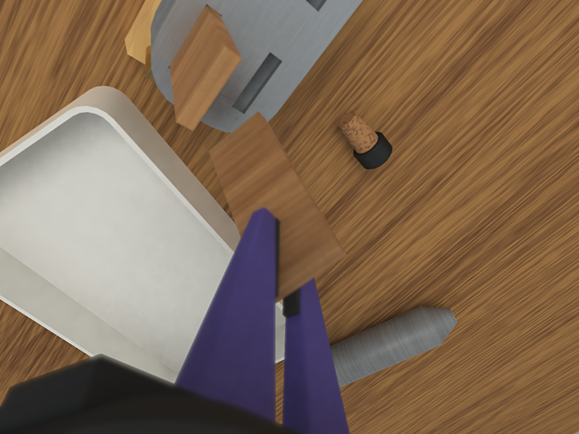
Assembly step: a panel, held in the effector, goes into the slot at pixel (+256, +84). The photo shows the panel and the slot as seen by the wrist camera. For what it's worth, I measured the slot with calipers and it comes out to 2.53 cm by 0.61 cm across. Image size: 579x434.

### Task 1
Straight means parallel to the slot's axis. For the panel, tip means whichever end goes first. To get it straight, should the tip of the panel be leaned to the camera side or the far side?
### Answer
Lean it 6° to the far side.
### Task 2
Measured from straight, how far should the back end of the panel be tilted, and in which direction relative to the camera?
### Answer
6°, toward the camera
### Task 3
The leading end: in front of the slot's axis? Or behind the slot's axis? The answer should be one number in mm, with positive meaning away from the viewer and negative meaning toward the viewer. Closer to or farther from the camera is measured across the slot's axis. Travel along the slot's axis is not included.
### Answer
10.2
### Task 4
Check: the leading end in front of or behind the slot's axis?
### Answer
Behind
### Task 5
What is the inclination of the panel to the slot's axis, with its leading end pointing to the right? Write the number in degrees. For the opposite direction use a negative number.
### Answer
-4
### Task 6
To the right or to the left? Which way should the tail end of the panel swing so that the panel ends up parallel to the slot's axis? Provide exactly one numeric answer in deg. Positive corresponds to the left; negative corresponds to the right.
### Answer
4
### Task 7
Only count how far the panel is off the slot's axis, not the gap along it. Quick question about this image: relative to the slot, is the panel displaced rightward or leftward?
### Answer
It's displaced leftward.
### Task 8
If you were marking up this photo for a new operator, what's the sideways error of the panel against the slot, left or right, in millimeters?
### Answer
Left, 14.4 mm
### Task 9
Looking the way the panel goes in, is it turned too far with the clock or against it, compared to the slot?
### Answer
With it
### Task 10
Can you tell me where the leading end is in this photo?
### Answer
[237, 135]
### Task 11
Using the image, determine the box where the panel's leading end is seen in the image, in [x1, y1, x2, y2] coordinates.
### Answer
[208, 110, 266, 158]
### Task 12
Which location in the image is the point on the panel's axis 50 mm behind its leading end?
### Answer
[280, 225]
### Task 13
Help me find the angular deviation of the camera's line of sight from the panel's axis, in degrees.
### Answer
36°
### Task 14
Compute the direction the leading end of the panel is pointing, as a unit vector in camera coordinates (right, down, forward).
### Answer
[-0.35, -0.68, 0.65]
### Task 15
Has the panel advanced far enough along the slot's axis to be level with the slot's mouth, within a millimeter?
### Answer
No
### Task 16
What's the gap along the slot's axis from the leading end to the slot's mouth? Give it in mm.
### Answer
11.9 mm
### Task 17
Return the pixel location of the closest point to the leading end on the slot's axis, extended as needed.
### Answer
[263, 97]
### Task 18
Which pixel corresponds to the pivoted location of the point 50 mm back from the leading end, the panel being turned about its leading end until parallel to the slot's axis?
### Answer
[266, 219]
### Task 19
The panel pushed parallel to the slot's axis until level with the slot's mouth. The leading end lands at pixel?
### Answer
[232, 120]
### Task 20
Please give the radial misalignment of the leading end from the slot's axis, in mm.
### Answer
17.6 mm
